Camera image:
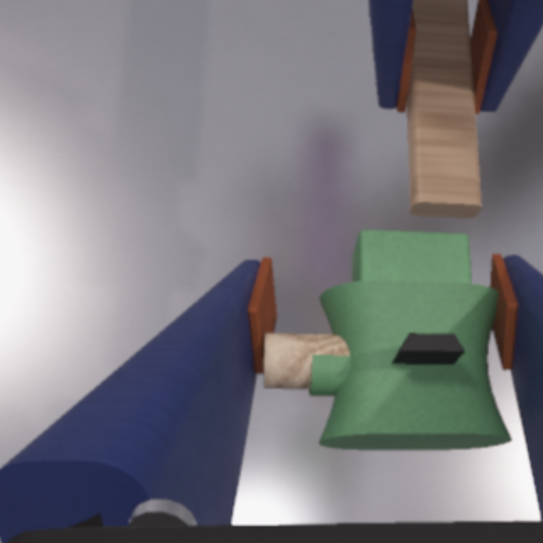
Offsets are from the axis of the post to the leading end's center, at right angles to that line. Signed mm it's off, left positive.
6.4 mm
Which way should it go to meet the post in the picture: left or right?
Right
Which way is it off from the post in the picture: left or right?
Left
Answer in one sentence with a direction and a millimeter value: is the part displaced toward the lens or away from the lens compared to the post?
It is displaced 3.1 mm toward the lens.
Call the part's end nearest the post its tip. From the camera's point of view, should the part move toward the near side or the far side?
Toward the far side.
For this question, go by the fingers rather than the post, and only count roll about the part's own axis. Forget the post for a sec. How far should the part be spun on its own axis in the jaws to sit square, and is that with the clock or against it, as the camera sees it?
9 degrees against the clock
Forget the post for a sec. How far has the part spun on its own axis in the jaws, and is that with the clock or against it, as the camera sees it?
9 degrees with the clock
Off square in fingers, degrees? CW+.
+9°
